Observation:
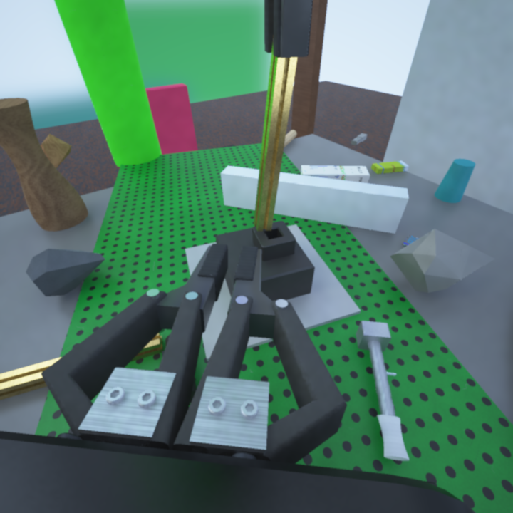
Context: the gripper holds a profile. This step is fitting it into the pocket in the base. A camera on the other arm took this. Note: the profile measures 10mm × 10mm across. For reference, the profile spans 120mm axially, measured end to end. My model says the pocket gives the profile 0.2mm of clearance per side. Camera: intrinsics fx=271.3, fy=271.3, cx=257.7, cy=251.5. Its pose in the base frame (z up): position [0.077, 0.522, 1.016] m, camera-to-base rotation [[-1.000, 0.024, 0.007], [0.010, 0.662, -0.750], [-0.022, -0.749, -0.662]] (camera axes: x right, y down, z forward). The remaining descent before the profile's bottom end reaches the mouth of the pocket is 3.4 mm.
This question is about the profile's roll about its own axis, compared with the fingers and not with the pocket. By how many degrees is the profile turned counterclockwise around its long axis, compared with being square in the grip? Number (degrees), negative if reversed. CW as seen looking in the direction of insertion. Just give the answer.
6
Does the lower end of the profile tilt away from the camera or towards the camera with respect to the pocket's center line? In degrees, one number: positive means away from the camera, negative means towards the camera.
-7
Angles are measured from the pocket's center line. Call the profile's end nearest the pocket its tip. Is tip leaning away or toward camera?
toward
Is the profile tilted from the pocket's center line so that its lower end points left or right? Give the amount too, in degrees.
7° left
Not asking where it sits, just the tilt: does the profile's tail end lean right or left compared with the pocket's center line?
right
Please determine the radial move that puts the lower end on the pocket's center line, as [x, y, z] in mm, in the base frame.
[-7.7, 2.3, 0.0]
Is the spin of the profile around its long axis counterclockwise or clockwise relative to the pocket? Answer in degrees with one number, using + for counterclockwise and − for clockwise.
-1
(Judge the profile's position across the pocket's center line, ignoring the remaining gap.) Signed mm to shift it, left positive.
-7.8 mm
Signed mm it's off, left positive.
7.8 mm
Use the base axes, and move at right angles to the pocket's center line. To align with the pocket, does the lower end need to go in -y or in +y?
+y
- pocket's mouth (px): [273, 232]
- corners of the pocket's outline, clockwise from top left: [264, 230], [277, 227], [283, 235], [269, 238]
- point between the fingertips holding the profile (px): [285, 53]
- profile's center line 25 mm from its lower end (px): [266, 193]
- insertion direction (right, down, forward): [0.02, 0.75, 0.66]
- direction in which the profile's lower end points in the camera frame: [-0.10, 0.82, 0.56]
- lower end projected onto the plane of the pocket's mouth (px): [262, 231]
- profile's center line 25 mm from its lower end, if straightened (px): [261, 195]
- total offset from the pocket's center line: 8.0 mm
